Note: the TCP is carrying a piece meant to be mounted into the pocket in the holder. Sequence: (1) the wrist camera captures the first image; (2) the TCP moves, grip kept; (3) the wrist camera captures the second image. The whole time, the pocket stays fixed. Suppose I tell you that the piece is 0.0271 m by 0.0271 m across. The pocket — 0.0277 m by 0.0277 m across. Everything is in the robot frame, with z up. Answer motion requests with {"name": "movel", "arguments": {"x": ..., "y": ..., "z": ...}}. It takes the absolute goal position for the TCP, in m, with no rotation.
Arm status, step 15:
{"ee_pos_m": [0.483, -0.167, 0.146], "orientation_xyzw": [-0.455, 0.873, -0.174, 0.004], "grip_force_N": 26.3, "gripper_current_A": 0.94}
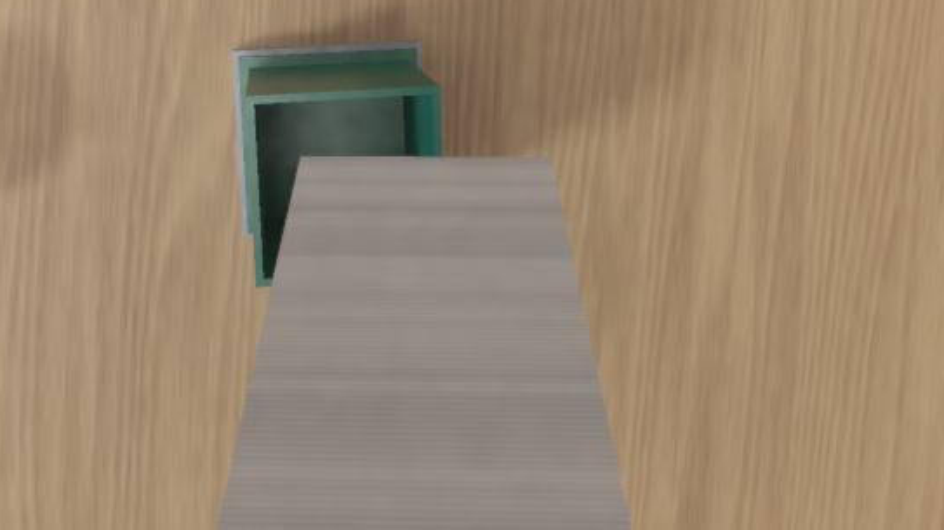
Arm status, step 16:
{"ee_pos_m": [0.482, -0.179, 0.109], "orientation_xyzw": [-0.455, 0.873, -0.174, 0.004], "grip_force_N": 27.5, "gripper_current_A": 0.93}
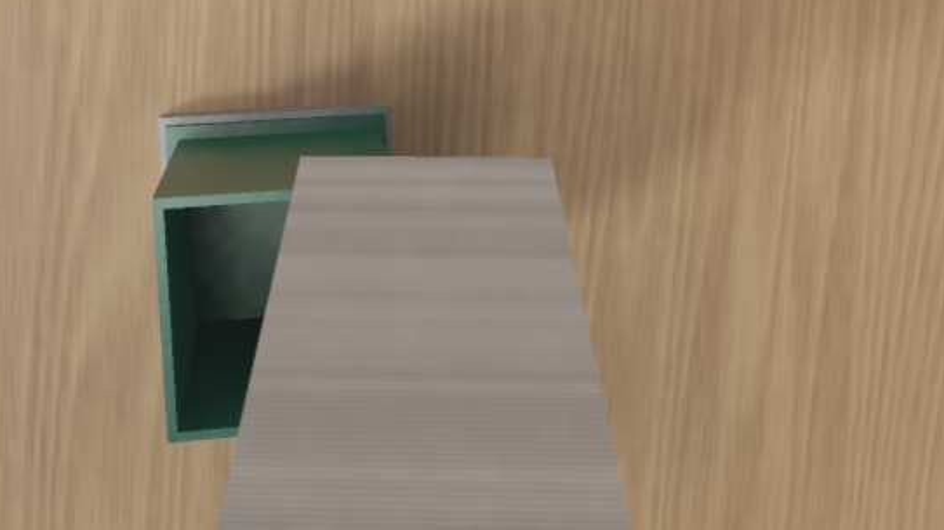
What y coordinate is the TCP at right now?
-0.179
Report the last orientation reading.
[-0.455, 0.873, -0.174, 0.004]
